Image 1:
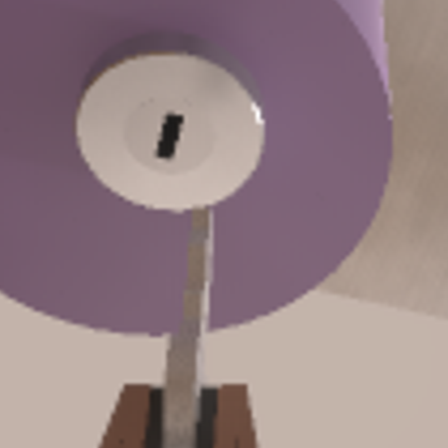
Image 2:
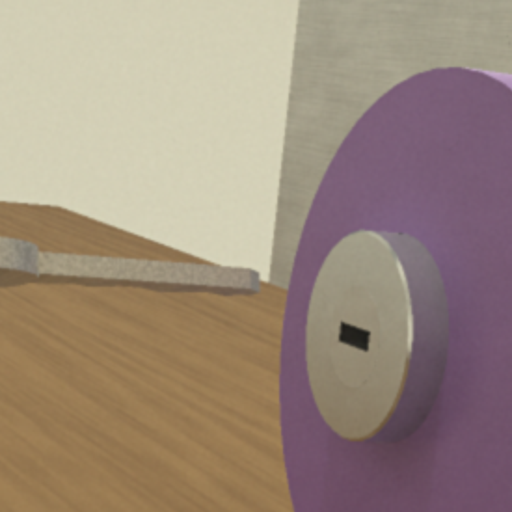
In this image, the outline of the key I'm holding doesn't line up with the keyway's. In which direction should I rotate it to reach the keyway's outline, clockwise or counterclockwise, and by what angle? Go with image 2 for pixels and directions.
Clockwise, 16°.
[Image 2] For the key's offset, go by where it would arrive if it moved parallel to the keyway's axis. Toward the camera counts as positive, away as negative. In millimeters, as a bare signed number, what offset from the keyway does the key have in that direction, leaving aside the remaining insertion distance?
1
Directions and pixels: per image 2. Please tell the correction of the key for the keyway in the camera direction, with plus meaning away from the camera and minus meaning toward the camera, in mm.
+1 mm
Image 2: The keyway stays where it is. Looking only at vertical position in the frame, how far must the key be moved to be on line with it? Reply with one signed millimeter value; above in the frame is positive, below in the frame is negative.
-7 mm
